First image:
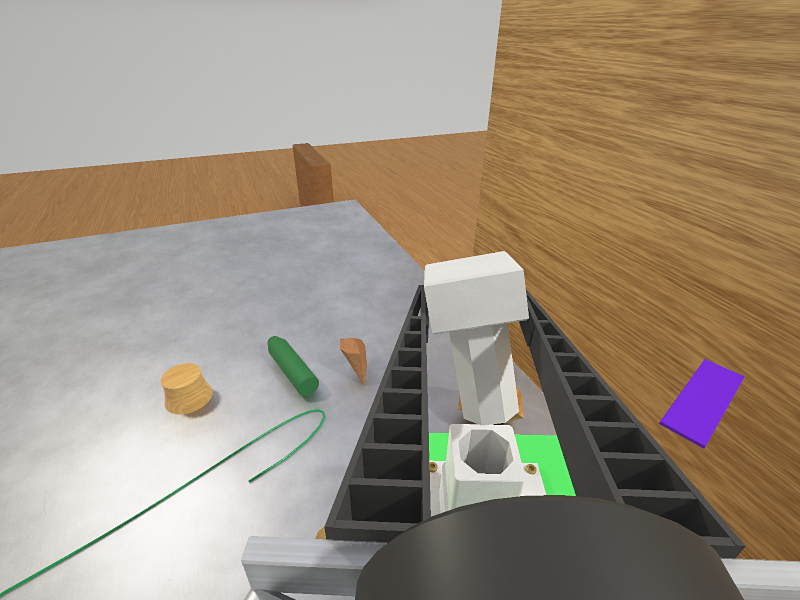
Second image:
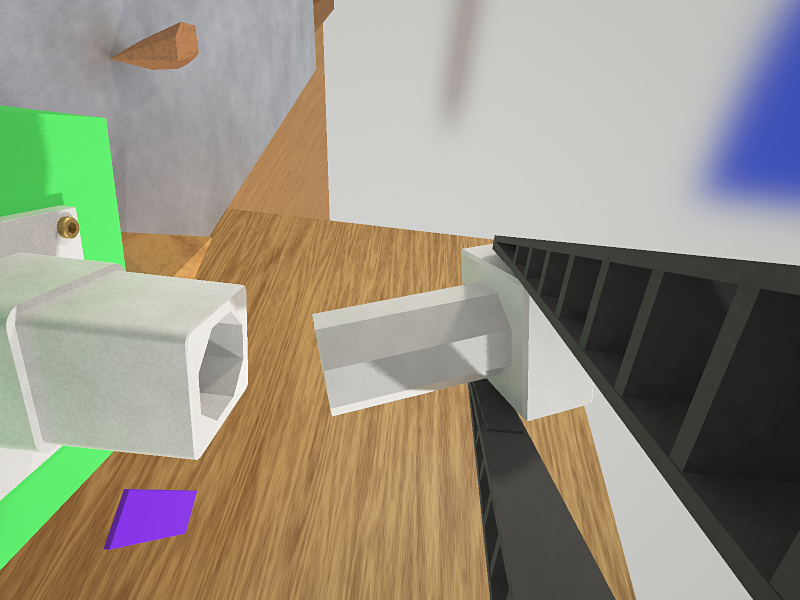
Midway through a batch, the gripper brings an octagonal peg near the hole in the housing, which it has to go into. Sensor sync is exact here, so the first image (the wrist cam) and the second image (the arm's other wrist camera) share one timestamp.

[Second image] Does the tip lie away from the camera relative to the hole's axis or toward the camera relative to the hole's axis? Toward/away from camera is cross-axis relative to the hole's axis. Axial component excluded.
away

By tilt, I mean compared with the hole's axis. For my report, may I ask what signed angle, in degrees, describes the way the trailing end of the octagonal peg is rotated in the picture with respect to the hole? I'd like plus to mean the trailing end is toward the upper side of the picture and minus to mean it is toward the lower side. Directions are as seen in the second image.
+19°

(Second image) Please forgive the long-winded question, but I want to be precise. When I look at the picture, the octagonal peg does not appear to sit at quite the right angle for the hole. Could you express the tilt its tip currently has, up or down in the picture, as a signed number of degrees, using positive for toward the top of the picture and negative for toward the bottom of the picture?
-19°

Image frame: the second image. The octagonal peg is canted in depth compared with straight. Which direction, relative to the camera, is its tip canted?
Toward the camera

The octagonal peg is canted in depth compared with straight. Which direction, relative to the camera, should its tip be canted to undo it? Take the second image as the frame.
Away from the camera

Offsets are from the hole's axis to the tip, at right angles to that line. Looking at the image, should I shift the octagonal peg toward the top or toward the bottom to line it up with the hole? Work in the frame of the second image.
Shift it toward the bottom of the image.
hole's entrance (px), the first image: (485, 450)
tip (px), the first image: (489, 409)
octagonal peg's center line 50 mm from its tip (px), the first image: (475, 313)
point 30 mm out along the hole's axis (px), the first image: (492, 410)
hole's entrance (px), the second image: (223, 365)
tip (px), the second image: (322, 365)
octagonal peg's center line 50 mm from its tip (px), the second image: (488, 328)
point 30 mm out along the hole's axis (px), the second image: (338, 378)
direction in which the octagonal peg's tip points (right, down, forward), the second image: [-0.96, 0.19, -0.22]
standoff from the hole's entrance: 24.6 mm
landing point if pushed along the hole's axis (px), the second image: (232, 355)
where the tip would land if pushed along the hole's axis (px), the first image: (483, 441)
